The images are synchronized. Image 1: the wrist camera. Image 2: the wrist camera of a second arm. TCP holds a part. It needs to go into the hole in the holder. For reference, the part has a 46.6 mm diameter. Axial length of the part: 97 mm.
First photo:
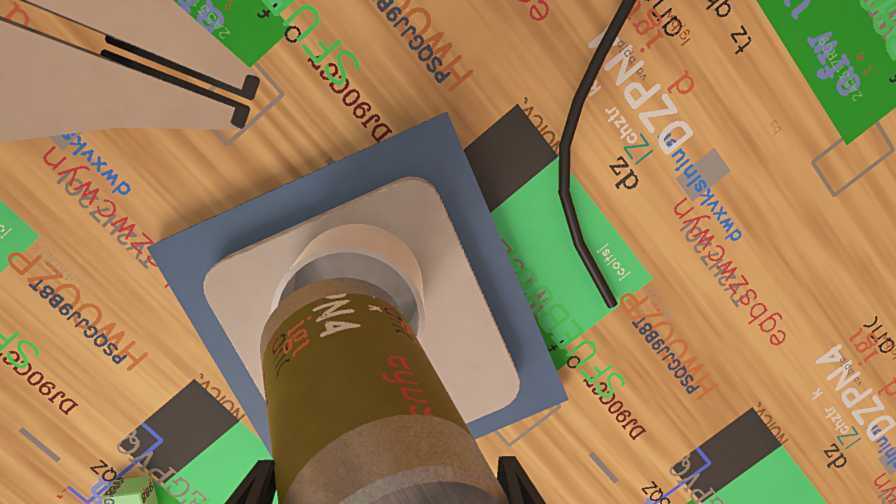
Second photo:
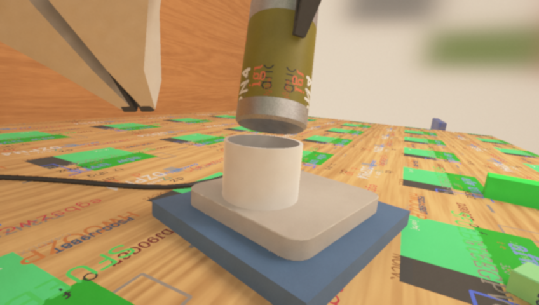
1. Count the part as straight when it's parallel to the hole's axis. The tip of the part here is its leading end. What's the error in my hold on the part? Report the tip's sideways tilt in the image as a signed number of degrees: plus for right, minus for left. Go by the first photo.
-19°

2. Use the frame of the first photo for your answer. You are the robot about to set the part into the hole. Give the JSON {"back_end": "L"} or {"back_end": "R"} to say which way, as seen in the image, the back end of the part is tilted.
{"back_end": "R"}

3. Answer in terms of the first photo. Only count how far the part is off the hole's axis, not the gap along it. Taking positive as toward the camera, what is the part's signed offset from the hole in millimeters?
-4 mm

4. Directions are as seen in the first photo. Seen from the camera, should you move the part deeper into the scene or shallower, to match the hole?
Shallower

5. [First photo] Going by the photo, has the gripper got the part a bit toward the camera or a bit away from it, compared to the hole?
A bit away from the camera, 4 mm.

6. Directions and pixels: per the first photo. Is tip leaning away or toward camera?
toward

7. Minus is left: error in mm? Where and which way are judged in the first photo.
-3 mm

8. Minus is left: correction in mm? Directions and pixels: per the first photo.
3 mm

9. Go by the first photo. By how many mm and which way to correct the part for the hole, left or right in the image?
3 mm right
